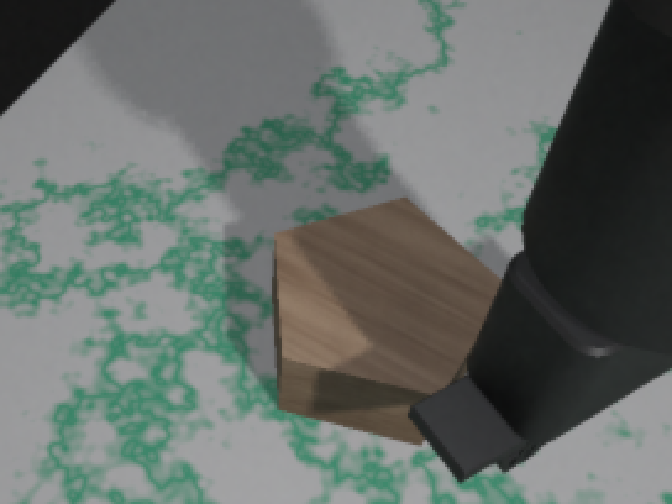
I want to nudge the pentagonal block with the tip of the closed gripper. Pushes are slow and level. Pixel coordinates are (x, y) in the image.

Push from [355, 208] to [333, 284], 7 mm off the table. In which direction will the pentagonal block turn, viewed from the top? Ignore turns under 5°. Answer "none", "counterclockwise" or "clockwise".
counterclockwise
